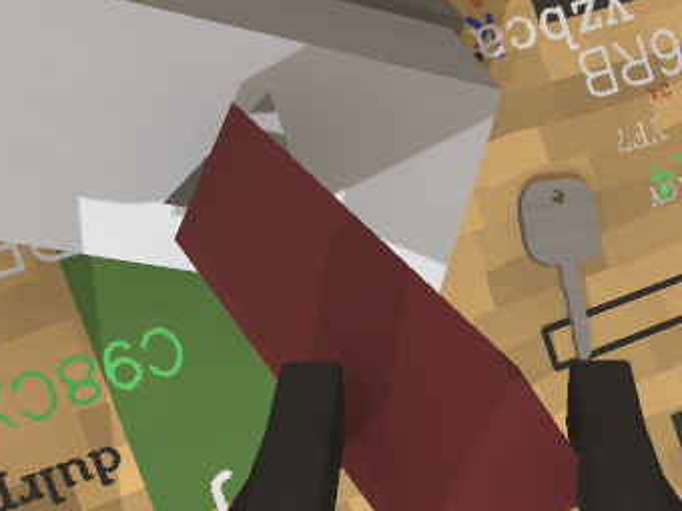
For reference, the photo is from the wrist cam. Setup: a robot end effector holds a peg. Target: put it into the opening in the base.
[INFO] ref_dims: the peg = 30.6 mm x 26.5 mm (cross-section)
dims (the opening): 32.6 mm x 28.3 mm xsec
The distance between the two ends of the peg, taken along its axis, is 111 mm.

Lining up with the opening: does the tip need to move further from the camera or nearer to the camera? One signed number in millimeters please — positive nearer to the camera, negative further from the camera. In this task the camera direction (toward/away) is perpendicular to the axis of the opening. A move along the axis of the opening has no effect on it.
-0.8
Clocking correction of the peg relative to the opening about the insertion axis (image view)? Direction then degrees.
CW 17 deg
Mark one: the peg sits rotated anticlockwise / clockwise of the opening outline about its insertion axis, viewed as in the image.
anticlockwise
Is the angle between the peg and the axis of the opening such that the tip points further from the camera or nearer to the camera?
Nearer
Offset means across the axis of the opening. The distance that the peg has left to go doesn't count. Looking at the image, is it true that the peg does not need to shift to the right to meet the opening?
No
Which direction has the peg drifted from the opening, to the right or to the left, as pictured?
It has drifted to the left.
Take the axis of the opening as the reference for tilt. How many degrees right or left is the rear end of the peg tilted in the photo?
14° right.
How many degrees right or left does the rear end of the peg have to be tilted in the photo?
14° left.
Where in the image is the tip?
(241, 184)
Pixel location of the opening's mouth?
(250, 176)
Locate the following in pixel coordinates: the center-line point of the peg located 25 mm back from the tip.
(285, 231)
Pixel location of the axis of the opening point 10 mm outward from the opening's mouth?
(254, 195)
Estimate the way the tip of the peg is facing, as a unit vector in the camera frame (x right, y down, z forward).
[-0.48, -0.48, 0.74]
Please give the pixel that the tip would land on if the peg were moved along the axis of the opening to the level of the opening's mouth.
(239, 174)
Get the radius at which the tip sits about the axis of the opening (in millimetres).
2.2
